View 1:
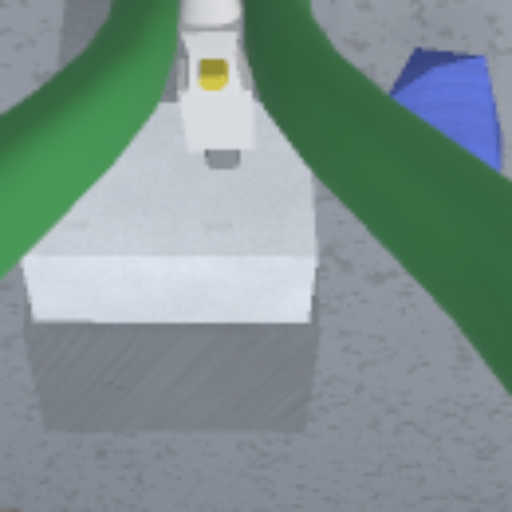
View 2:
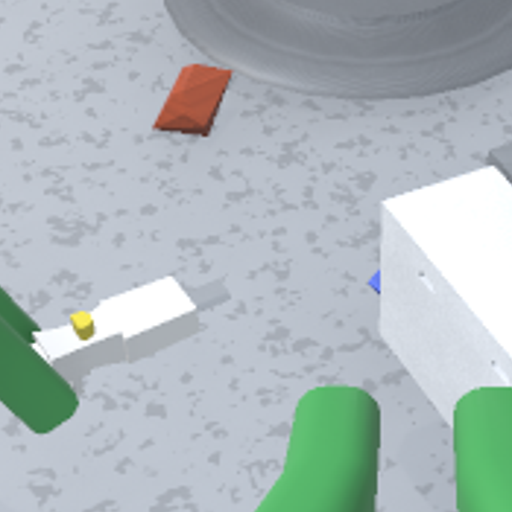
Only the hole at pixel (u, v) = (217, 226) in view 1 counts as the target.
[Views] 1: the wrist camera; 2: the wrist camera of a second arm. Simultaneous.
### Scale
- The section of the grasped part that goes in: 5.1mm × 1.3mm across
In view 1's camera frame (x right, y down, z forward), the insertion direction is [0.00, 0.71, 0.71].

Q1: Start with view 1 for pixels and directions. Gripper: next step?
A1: Swing the grasped part's tail end 4 deg to the right, pivoting on its leading end. Move the grasped part 1 mm to the left and 14 mm further from the camera. Then slide it straight in.
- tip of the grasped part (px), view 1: (223, 165)
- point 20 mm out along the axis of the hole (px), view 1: (218, 161)
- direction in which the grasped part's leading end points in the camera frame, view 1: [0.07, 0.73, 0.68]
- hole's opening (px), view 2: (426, 282)
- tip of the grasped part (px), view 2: (224, 287)
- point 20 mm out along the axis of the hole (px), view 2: (329, 315)
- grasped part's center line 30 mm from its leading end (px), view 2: (59, 355)
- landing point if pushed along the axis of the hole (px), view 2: (427, 220)
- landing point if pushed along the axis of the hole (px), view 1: (220, 298)
